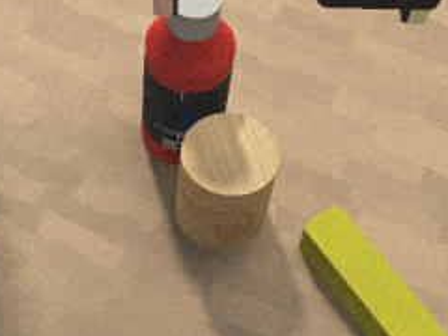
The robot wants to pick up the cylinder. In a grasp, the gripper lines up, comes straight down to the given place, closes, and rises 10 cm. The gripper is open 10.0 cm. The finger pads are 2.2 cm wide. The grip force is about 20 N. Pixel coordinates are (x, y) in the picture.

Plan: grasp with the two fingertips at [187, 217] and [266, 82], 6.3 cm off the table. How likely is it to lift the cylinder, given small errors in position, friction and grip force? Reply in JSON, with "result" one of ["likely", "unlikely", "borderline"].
{"result": "unlikely"}
